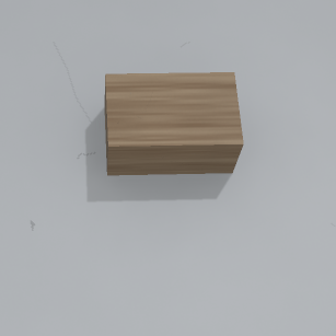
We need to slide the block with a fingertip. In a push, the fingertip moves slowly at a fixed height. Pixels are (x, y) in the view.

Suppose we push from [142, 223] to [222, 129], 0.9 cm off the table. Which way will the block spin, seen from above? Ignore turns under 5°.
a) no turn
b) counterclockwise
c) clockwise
b
